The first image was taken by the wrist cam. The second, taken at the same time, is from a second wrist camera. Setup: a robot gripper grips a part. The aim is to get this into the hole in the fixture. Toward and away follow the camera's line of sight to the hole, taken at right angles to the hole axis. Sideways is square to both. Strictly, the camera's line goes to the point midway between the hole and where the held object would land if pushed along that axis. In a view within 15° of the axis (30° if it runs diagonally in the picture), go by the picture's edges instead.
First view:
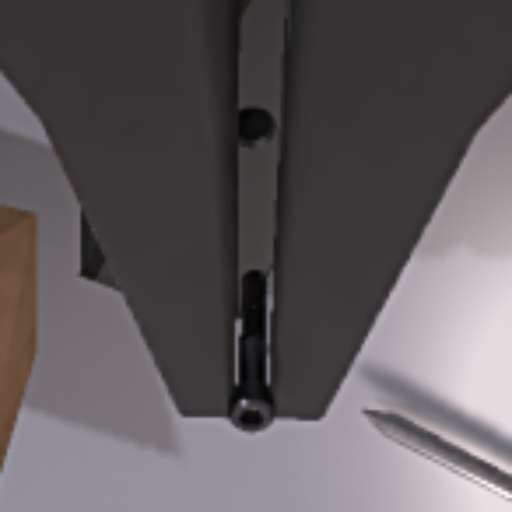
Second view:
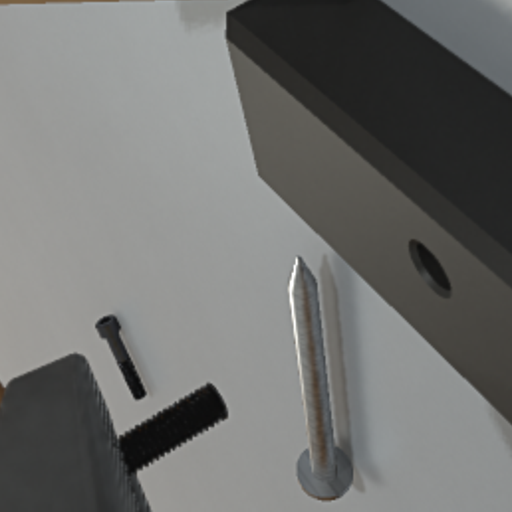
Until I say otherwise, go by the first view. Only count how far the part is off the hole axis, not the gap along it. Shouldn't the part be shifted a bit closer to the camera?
Yes
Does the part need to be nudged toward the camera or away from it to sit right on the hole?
Toward it
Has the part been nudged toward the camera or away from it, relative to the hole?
Away from it
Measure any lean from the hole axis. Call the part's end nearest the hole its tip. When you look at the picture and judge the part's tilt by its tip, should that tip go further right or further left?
The tip should go further left.
